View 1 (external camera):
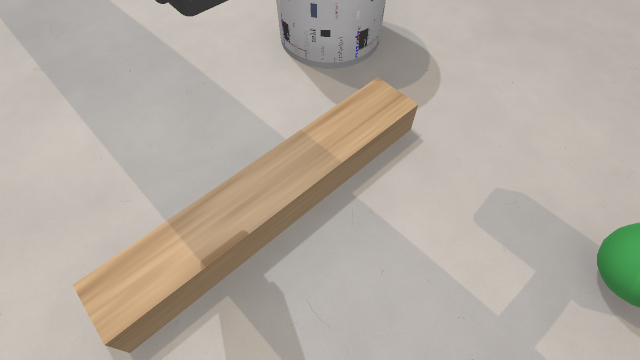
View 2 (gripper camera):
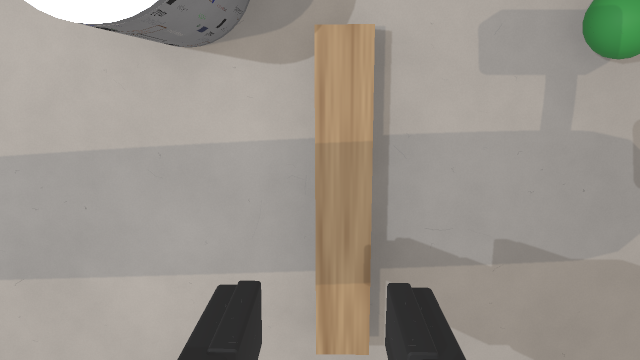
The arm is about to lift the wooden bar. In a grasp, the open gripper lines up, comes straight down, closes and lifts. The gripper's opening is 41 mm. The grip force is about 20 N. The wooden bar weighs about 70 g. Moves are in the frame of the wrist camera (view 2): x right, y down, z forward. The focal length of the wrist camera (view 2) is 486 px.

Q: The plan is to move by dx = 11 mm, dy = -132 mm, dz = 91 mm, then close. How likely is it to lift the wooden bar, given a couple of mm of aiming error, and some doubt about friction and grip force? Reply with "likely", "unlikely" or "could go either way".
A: likely

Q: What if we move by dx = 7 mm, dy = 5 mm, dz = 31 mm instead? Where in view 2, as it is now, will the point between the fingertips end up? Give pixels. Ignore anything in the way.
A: [341, 304]

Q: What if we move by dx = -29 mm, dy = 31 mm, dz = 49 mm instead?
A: [256, 353]

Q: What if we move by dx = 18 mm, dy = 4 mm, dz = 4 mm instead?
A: [375, 323]

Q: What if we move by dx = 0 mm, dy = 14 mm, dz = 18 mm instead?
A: [323, 339]
